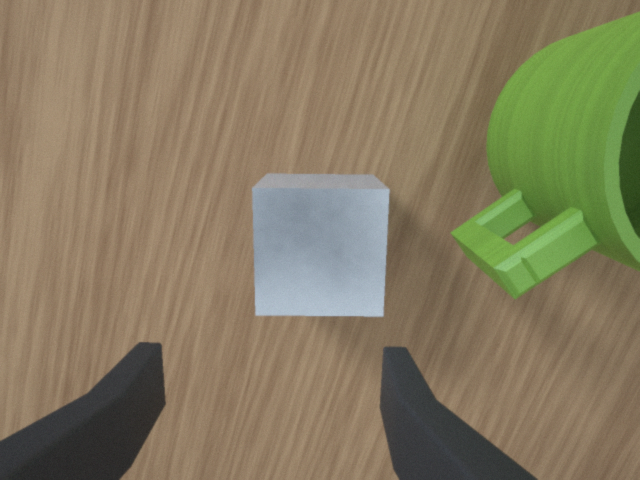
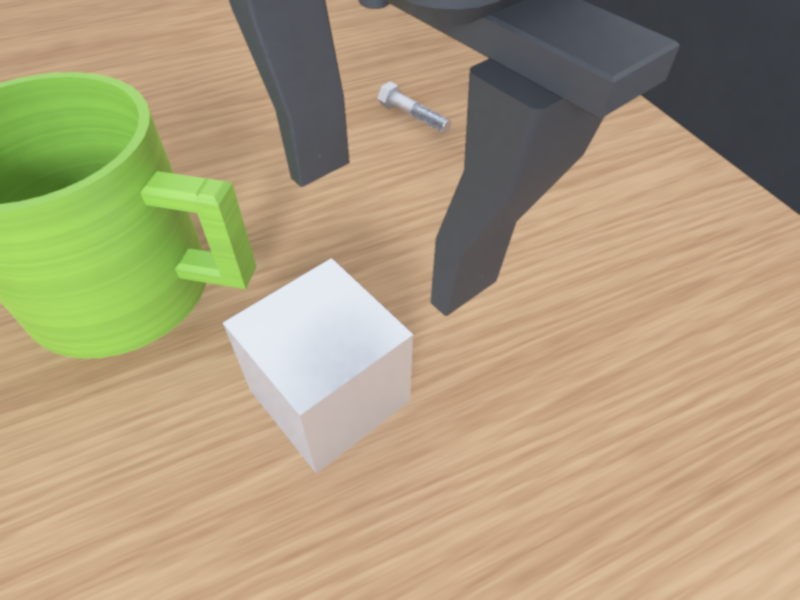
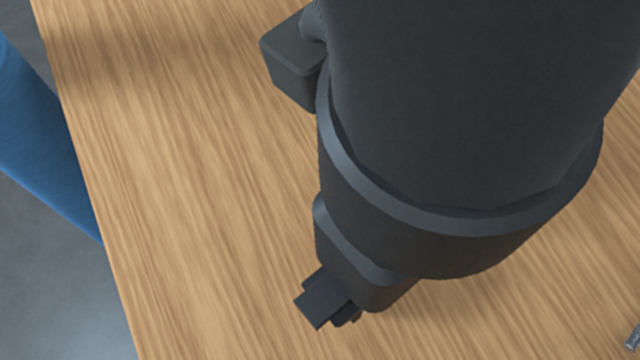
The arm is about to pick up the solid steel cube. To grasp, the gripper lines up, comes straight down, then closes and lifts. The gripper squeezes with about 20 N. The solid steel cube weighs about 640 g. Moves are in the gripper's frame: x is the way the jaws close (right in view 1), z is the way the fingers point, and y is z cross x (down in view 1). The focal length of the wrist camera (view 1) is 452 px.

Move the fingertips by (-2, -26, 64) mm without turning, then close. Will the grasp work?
No.

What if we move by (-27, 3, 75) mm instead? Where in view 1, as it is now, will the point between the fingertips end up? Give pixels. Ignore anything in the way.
(224, 282)

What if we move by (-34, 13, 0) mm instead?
(138, 419)

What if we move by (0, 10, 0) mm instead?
(272, 411)

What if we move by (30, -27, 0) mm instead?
(400, 273)

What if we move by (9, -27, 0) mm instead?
(309, 273)

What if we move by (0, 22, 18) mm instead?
(279, 409)

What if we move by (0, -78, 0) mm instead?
(271, 38)
